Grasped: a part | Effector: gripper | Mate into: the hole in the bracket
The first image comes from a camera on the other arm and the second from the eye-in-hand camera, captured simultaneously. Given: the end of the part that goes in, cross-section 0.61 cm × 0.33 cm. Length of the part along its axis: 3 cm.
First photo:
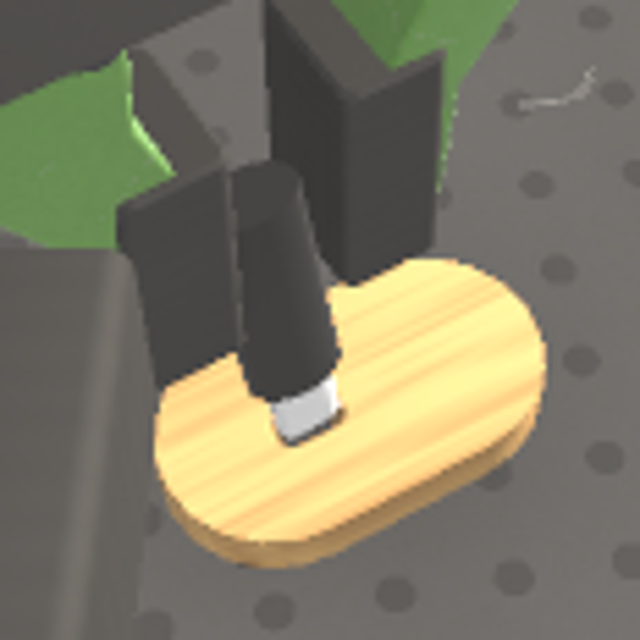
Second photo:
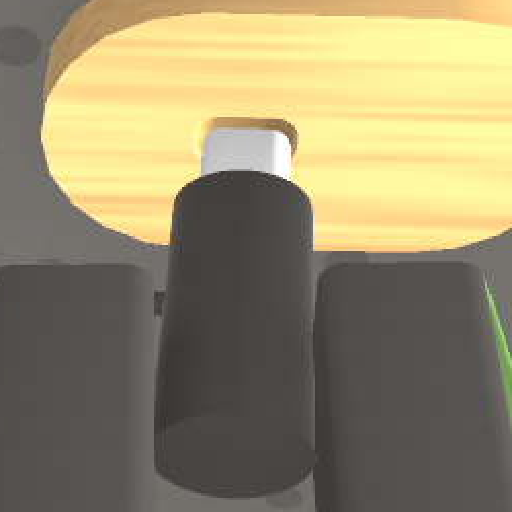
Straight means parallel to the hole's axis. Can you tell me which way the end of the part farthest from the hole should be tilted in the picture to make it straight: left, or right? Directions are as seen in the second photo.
Right
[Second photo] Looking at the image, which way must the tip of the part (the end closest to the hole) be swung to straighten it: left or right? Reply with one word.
left
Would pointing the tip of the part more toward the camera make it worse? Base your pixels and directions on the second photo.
No
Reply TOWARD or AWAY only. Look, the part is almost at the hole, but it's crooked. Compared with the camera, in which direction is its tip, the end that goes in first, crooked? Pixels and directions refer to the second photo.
AWAY
